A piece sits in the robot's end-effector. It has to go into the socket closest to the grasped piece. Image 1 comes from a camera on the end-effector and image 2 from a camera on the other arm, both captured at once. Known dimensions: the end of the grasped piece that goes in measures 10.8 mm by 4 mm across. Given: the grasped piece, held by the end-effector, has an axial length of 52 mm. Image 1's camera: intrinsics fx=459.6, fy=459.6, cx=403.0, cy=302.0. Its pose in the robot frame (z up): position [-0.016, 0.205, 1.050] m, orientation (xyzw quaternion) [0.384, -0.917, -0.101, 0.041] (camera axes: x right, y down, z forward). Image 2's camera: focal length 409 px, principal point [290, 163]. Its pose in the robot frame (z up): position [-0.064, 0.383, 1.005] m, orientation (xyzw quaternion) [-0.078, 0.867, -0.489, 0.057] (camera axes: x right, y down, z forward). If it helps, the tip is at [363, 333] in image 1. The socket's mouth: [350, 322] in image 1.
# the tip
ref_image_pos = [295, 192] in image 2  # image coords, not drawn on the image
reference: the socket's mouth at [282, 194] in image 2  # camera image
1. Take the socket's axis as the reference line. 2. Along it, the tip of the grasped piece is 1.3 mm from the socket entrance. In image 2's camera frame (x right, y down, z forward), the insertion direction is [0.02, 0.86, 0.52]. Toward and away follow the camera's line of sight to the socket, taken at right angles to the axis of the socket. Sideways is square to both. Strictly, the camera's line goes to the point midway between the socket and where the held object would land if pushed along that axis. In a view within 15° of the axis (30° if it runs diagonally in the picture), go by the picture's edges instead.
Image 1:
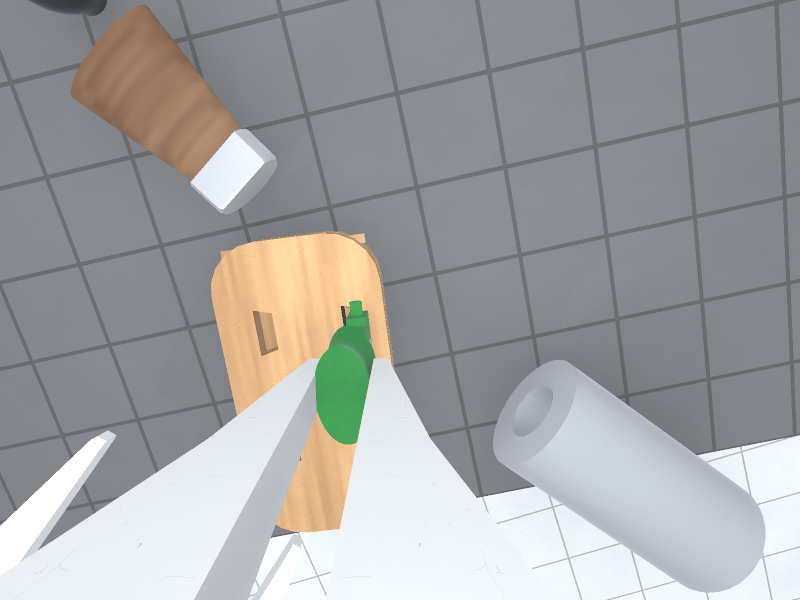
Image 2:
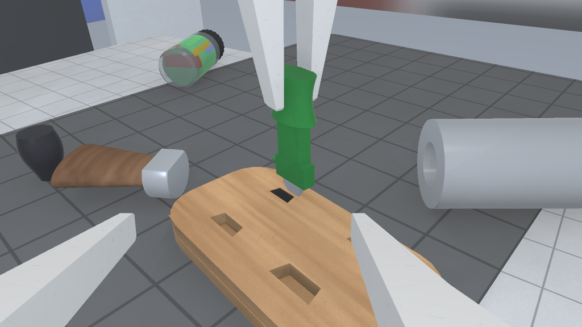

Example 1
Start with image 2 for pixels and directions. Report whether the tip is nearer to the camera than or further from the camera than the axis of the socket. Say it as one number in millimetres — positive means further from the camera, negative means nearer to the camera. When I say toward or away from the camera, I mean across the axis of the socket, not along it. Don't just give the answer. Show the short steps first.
Image 2: tip at [295, 192], socket at [282, 194]
Image 1: tip at [363, 333], socket at [350, 322]
Let g be the gap along the axis, d the offset away from image 2's camera, and s the offset to the right in image 2
s ≈ 5.4 mm
In image 2 it looks 0.8 mm out along the axis: 0.82 g + 0.58 d - 0.01 s = 0.8
In image 1 it looks 1.5 mm out along the axis: 0.28 g - 0.95 d + 0.15 s = 1.5
Solving: g = 1.3 mm, d = -0.3 mm
So: -0.3
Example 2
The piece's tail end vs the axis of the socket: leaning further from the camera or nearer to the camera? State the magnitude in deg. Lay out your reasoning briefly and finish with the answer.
If it were straight, the piece would be seen about 55° from end-on
It's seen about 56° from end-on
Its tail end leans 56 - 55 = 1° further from the camera, so its tip points nearer to the camera
So: 1 deg further
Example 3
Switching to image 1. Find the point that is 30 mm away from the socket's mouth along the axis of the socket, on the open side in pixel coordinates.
[337, 352]
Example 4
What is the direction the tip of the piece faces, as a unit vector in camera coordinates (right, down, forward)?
[0.00, -0.20, 0.98]
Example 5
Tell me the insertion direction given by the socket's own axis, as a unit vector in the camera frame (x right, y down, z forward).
[0.00, -0.22, 0.98]
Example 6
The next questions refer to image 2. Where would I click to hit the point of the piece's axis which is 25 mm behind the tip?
[293, 139]
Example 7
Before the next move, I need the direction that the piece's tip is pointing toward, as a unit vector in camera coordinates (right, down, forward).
[0.03, 0.87, 0.50]
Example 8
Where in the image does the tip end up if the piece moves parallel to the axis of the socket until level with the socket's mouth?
[295, 194]
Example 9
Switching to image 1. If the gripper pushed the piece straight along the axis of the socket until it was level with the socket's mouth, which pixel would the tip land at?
[363, 332]
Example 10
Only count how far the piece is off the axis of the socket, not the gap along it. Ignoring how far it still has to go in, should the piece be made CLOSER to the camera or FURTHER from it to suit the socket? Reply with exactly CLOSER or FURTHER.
CLOSER
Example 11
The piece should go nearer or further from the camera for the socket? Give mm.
Nearer, 1.6 mm.
